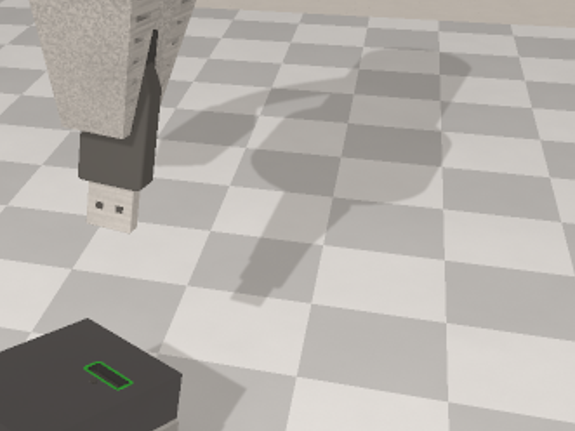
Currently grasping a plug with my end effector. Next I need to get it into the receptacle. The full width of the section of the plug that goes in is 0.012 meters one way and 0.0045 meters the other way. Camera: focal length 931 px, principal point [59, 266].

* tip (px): [111, 225]
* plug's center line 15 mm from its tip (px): [115, 168]
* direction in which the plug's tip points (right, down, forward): [-0.05, 0.90, 0.44]
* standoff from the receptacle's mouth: 42.3 mm
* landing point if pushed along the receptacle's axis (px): [99, 370]
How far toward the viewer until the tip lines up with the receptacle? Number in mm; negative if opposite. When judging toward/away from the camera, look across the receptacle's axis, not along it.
+2.0
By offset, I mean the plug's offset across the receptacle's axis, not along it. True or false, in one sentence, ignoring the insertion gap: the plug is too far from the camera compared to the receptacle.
True, it is too far from the camera.
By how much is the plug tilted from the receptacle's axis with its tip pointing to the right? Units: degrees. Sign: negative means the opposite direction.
0
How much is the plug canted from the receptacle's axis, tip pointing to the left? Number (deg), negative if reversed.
0
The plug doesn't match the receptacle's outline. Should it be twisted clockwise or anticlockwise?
clockwise
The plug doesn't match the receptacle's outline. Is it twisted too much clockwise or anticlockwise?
anticlockwise
